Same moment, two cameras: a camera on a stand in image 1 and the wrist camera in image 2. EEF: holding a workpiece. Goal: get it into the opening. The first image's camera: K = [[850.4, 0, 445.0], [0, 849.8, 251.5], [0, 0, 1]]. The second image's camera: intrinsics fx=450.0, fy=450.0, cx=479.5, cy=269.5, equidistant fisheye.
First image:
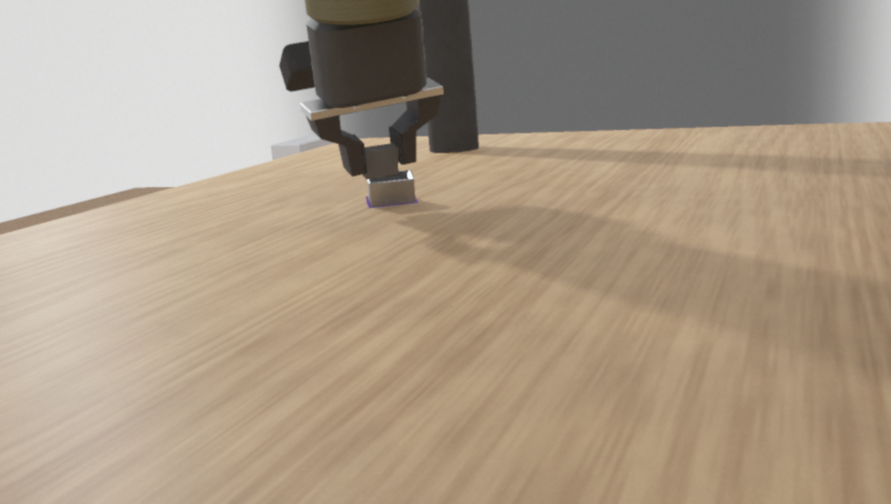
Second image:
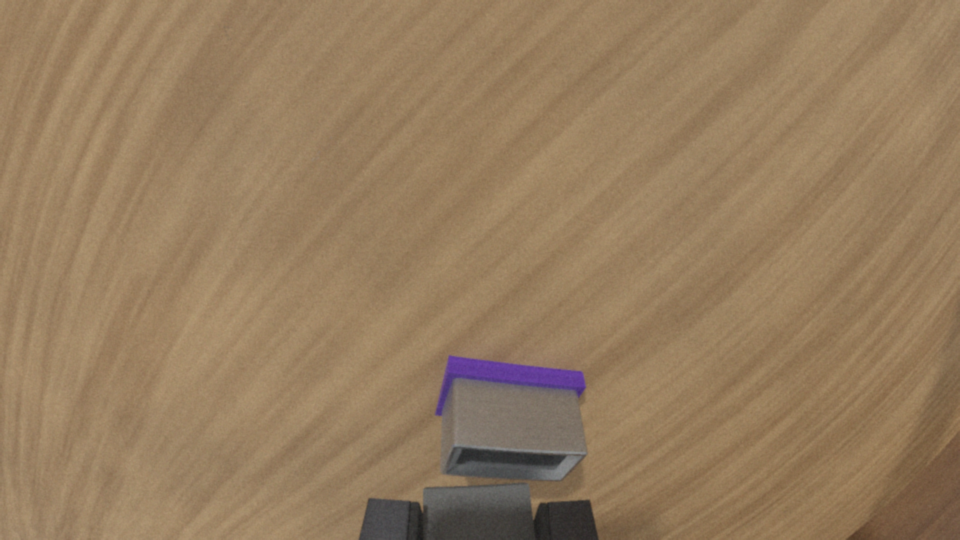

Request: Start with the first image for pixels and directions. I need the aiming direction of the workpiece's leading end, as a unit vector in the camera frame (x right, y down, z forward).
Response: [-0.01, 0.87, 0.49]

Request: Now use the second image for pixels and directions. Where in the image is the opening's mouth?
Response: [513, 466]

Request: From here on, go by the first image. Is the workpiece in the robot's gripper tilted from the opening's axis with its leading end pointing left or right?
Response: Left

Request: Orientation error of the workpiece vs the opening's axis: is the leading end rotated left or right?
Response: Left

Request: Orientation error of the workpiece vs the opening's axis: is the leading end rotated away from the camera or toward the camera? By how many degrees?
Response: 1° away

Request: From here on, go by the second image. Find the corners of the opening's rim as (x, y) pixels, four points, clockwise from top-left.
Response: [464, 452], [571, 459], [555, 476], [455, 471]

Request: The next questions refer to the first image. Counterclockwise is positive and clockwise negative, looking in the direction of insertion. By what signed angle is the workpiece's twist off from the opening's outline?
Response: +13°

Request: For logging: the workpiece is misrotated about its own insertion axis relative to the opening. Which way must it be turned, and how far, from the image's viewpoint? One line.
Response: clockwise 13 degrees

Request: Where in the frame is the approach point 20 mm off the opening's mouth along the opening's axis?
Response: [388, 149]

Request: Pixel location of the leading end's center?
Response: [380, 175]

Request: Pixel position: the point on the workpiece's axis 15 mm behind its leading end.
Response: [379, 154]

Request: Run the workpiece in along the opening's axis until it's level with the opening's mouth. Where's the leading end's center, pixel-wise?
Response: [380, 180]

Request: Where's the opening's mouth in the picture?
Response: [390, 176]

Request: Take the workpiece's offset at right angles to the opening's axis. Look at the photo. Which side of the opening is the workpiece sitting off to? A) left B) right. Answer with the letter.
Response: A

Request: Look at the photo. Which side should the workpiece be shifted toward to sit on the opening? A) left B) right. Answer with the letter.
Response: B

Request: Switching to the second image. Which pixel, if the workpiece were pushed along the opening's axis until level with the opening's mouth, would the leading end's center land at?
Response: [475, 473]

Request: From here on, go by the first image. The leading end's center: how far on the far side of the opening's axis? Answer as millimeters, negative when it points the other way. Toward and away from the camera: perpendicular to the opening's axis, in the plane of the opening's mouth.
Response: -6.6

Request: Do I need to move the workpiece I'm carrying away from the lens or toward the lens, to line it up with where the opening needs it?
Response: I need to move it away from the lens.

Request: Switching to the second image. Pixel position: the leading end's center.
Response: [475, 490]

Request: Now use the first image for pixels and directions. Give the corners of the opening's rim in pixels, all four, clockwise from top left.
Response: [371, 175], [406, 171], [409, 177], [373, 181]

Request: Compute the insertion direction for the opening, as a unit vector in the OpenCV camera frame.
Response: [0.03, 0.88, 0.48]

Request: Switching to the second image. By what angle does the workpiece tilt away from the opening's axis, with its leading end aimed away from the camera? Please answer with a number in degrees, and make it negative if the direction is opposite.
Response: -1

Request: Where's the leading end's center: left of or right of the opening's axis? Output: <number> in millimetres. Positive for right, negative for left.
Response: -9.0

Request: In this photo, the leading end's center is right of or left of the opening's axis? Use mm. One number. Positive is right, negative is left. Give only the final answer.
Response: -9.0
